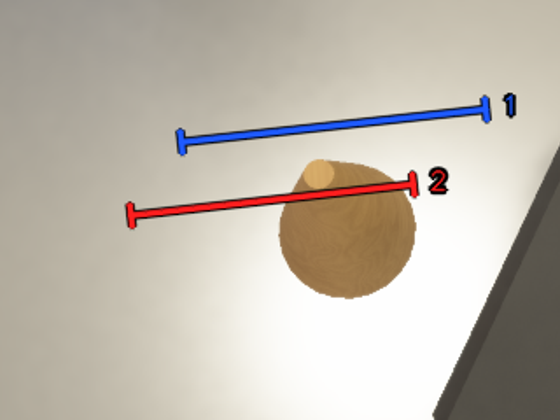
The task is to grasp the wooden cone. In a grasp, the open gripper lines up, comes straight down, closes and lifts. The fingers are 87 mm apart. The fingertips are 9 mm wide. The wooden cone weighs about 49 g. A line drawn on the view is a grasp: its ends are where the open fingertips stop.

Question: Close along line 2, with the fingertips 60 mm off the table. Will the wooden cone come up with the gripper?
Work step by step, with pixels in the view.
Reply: Open fingertips: (131, 215) and (413, 184)
Way in: clear.
The fingers overlap it by 28 mm from their tips.
Width at the pads: 22 mm
Once gripped, the pads press on it about 15° from head-on.
Weight: about 49 g
Center of mass: (341, 217), 1 mm horizontally from the middle of where it's gripped
The pads can hold that.
Answer: Yes.
